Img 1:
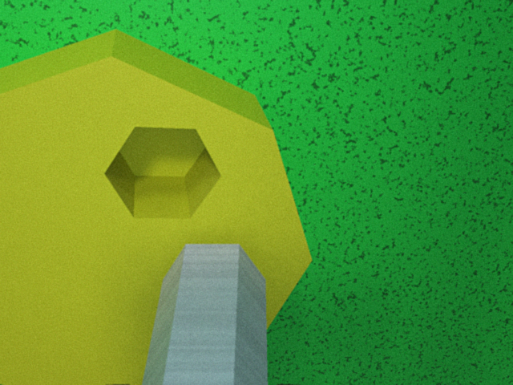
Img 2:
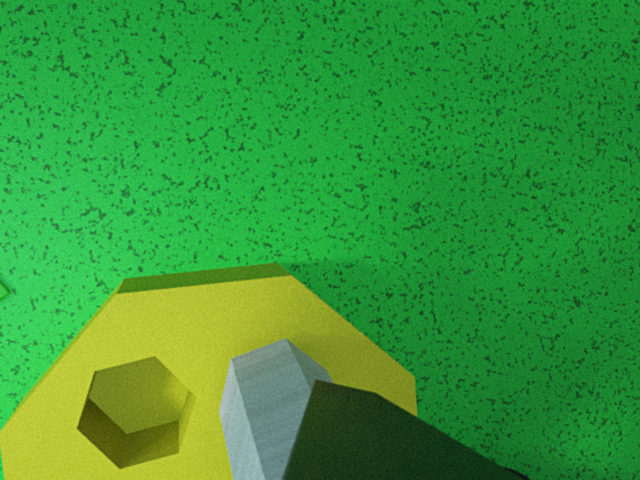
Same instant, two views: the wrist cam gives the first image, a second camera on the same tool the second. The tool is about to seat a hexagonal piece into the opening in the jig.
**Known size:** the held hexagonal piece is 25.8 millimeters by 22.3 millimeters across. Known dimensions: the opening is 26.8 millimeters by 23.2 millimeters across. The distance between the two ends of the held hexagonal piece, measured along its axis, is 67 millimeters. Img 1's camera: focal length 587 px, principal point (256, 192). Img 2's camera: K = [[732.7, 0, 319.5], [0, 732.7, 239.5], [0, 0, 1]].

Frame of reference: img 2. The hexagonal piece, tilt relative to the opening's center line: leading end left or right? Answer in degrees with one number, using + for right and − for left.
-2

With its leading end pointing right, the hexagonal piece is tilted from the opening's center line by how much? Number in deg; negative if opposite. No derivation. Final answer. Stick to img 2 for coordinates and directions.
-2
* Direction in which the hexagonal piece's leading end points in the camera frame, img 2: [-0.23, -0.27, 0.94]
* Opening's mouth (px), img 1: (163, 174)
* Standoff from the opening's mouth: 3 mm
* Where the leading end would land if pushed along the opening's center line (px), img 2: (271, 386)

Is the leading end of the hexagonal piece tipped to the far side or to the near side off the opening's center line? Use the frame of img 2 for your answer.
Near side

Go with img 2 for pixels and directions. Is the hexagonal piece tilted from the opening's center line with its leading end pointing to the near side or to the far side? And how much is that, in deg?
11 degrees to the near side
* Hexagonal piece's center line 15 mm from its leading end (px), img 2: (285, 423)
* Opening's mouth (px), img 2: (137, 412)
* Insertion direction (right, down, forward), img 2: [-0.19, -0.09, 0.98]
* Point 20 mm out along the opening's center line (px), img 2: (131, 445)
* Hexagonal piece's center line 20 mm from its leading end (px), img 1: (208, 339)

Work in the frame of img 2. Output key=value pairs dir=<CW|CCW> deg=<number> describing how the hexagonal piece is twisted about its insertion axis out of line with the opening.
dir=CCW deg=7

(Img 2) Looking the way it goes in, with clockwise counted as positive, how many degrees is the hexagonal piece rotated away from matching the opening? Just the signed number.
-7
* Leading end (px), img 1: (214, 279)

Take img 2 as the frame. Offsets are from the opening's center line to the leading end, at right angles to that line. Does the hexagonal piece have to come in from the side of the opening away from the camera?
No
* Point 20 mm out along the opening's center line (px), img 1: (166, 218)
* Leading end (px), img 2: (273, 390)
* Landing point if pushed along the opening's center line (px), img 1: (213, 272)
